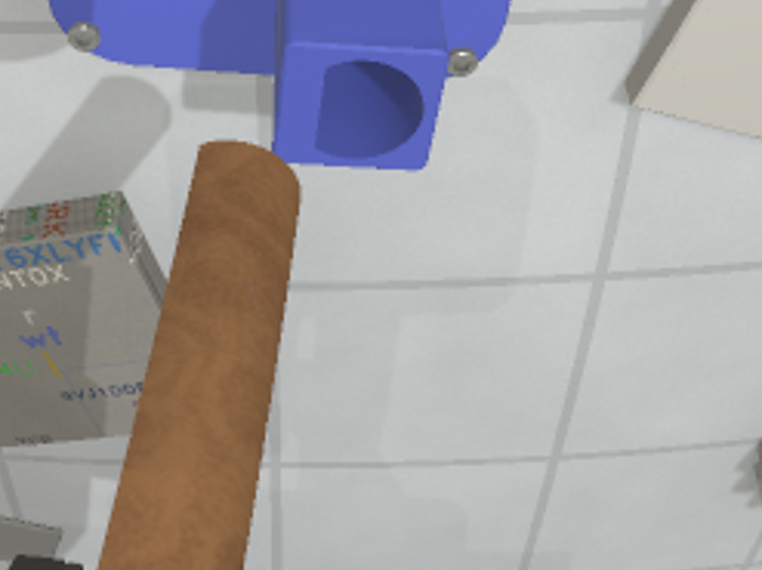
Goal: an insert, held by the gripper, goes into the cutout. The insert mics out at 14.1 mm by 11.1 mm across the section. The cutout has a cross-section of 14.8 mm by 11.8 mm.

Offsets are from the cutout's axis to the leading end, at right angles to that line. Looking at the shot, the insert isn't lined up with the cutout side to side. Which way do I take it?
Right
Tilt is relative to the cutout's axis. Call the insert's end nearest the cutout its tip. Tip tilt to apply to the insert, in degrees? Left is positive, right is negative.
+5.3°
